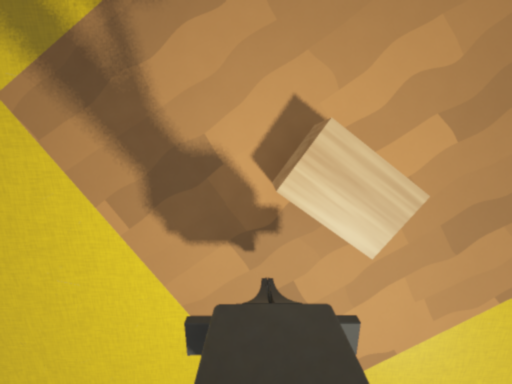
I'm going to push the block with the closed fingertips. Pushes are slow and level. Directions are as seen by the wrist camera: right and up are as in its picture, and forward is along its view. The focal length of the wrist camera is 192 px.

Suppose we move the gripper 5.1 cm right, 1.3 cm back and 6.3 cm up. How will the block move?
It slides along with almost no turn.

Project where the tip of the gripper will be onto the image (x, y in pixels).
(332, 209)

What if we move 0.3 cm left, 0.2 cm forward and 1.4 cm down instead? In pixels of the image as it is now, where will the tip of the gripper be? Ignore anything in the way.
(263, 296)

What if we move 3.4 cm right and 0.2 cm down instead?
(307, 284)

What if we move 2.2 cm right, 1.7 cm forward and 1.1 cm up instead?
(289, 261)
